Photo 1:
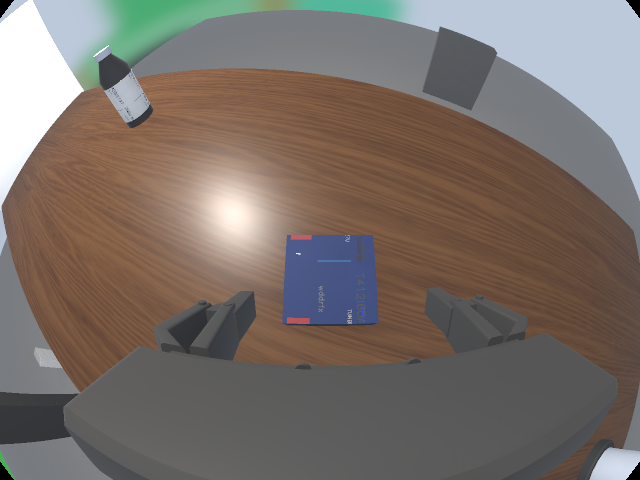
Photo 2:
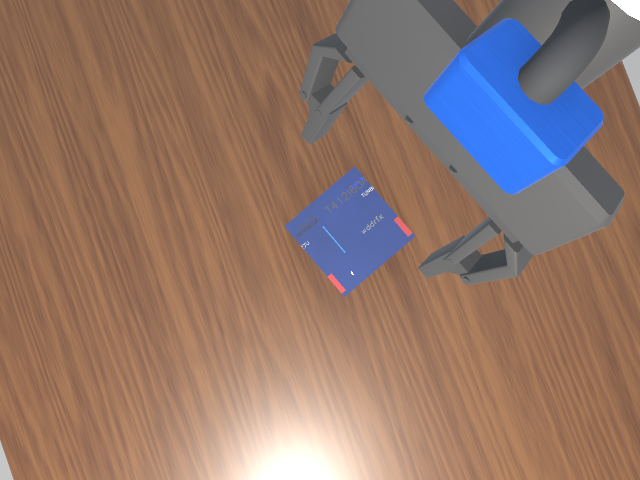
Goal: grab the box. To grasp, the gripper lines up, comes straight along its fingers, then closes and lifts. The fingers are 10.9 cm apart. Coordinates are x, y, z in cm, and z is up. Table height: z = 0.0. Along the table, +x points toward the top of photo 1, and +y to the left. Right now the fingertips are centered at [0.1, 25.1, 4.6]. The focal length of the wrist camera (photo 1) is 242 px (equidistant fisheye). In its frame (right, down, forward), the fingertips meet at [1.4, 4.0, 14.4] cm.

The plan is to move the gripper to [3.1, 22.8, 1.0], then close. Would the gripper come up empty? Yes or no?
Yes
